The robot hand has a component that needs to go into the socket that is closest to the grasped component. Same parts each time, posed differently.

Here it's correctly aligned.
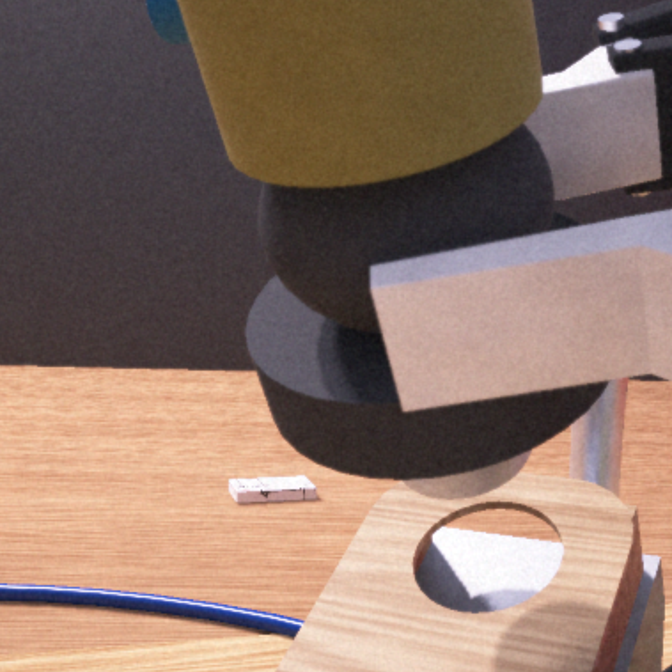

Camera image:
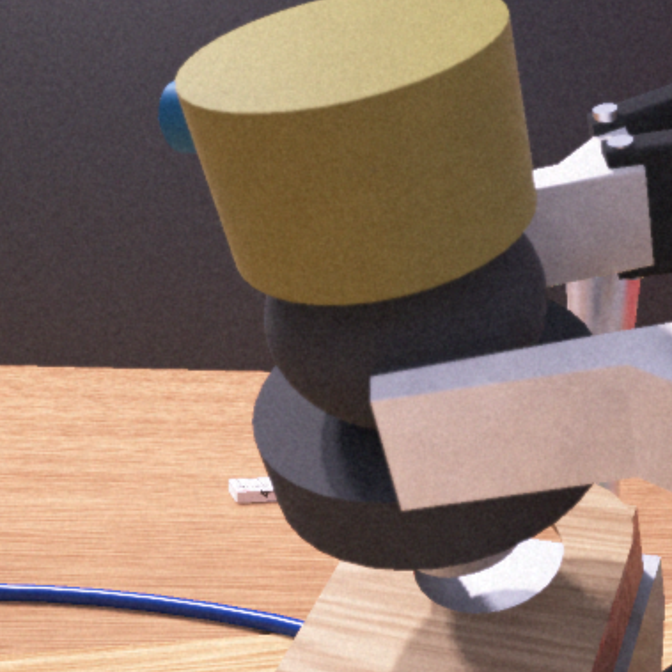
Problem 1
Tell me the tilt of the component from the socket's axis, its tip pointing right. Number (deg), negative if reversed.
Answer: 0
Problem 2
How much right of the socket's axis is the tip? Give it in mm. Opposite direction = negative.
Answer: -3.5
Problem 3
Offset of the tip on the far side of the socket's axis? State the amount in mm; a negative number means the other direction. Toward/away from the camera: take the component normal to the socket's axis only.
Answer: -1.8
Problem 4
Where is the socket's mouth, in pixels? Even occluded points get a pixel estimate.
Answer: (487, 554)
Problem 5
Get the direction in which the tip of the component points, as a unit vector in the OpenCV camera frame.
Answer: [0.17, 0.81, 0.56]

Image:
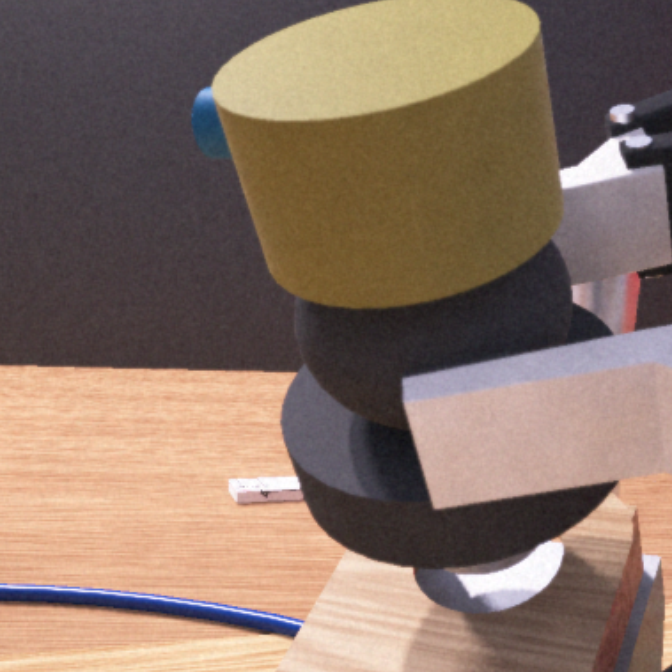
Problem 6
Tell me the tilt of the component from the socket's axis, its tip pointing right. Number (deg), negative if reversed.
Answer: 0
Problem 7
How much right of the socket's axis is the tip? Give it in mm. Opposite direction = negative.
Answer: 0.5
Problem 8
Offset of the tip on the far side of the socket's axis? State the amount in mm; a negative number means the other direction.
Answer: -0.2
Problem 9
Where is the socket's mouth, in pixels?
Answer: (487, 554)
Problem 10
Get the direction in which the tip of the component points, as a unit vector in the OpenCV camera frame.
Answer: [0.17, 0.81, 0.57]

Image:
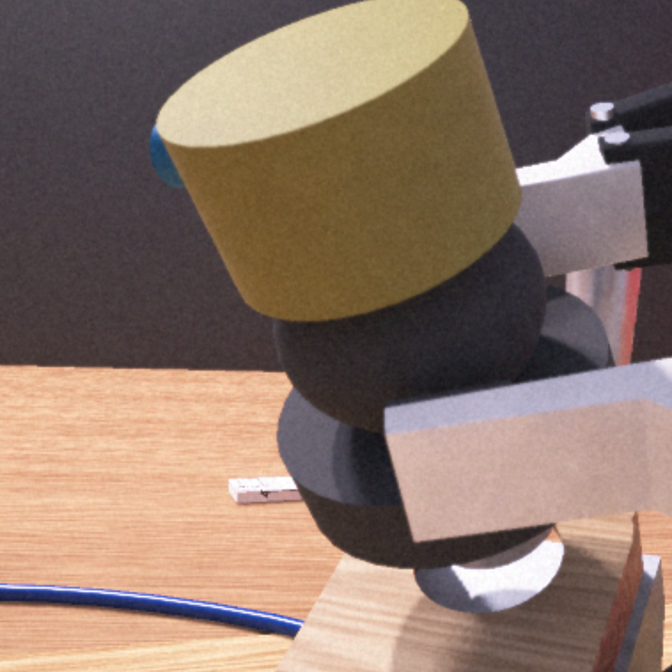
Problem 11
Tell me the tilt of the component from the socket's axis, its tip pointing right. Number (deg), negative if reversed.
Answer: 7
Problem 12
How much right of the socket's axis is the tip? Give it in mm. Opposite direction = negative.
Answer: 2.9
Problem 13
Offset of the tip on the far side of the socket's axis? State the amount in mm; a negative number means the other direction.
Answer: 0.5
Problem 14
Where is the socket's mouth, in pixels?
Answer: (487, 554)
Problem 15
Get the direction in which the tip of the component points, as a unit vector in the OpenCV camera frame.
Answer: [0.29, 0.78, 0.56]

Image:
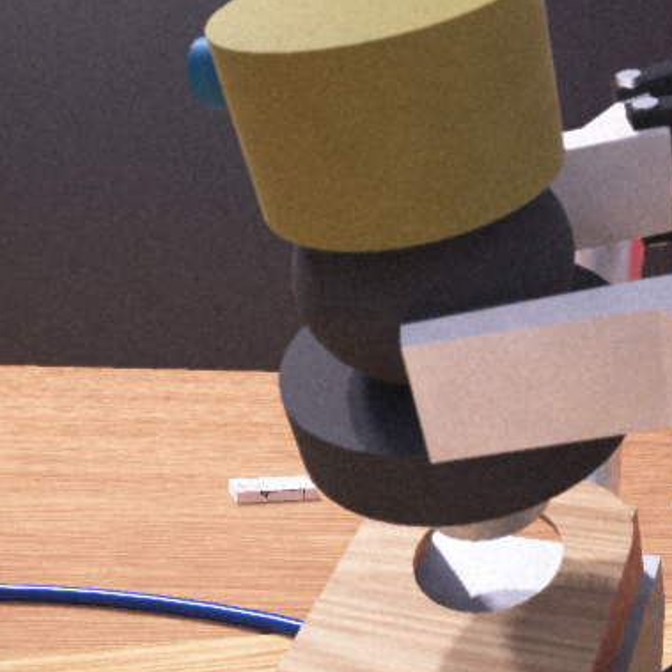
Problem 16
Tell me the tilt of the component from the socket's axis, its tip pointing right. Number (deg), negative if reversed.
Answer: 0
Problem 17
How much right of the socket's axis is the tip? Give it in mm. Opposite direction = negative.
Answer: 2.3
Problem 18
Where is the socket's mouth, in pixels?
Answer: (487, 554)
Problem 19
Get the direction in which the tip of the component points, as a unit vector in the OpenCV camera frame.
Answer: [0.18, 0.82, 0.55]

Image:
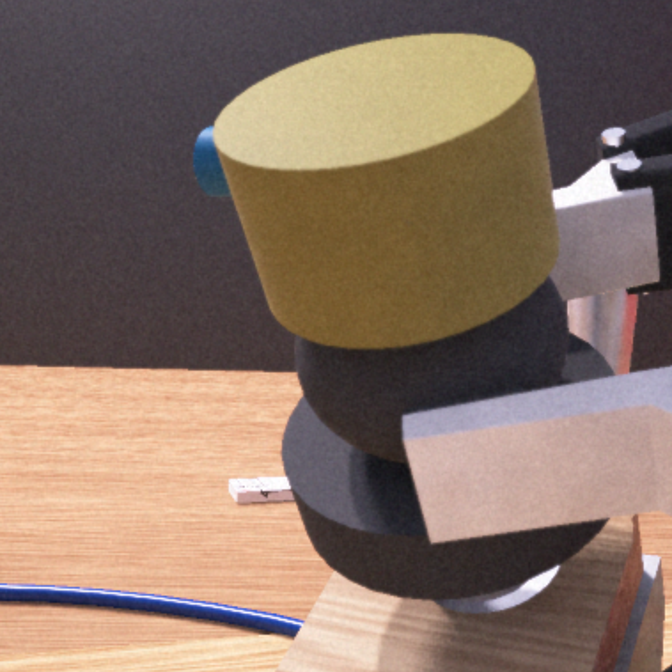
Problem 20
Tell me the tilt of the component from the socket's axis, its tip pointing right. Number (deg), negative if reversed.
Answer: 0
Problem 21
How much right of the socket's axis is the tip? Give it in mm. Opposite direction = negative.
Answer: -0.9
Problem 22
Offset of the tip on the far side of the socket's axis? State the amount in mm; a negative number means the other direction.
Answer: -0.8
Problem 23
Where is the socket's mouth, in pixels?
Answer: (487, 554)
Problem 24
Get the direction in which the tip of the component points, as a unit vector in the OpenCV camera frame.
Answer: [0.17, 0.80, 0.57]

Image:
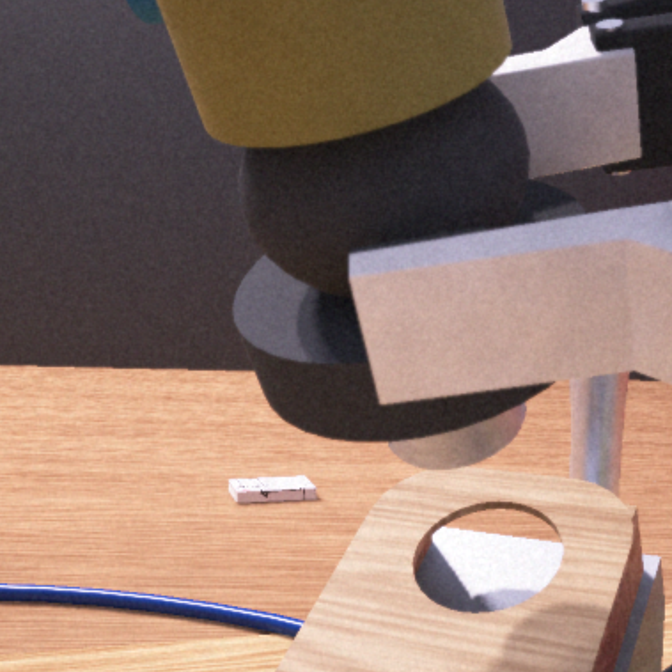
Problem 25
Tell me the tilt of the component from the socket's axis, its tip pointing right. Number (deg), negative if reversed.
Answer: 3
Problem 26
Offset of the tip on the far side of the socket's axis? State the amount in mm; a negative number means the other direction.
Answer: 3.0
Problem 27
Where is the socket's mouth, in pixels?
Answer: (487, 554)
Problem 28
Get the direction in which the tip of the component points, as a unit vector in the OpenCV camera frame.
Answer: [0.22, 0.82, 0.53]

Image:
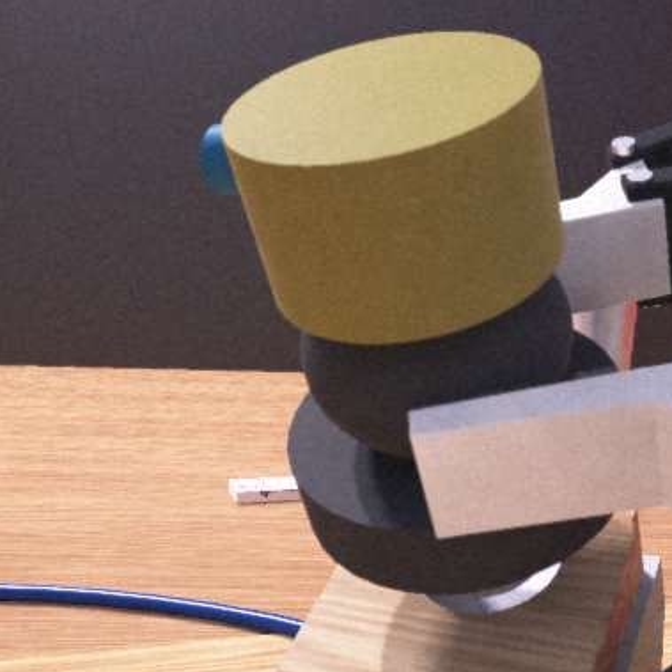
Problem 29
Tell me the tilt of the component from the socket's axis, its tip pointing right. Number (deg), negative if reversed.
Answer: 0
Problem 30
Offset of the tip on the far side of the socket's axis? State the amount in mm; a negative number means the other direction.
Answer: 0.1
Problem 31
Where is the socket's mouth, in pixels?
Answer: (487, 554)
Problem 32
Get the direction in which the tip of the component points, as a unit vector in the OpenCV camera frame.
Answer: [0.17, 0.81, 0.57]
